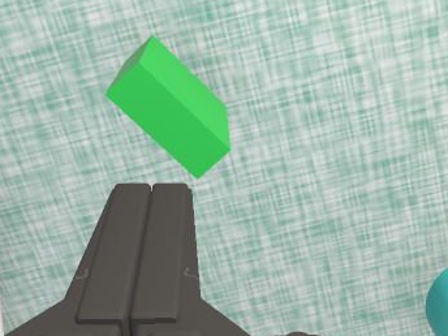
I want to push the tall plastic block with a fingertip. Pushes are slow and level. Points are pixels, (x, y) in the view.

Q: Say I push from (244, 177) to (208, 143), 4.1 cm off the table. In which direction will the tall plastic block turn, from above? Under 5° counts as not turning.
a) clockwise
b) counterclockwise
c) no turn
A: c
